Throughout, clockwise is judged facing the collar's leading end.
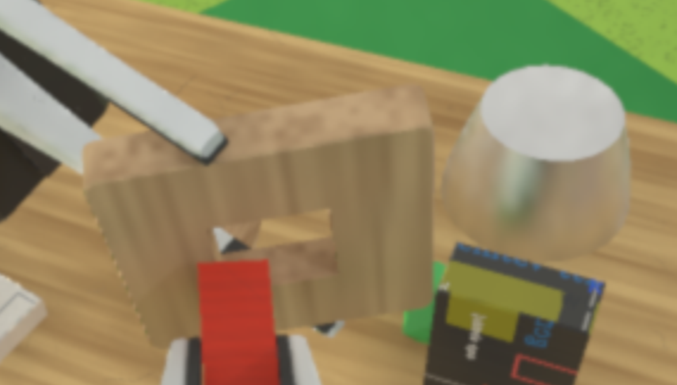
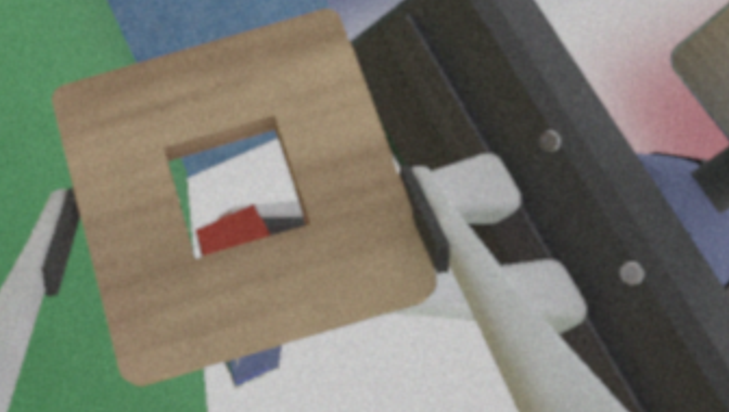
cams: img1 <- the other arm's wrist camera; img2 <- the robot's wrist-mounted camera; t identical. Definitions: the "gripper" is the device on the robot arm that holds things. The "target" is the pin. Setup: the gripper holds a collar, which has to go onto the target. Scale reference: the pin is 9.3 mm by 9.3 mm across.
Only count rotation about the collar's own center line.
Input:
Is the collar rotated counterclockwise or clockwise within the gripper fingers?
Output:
clockwise
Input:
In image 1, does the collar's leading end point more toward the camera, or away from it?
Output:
toward
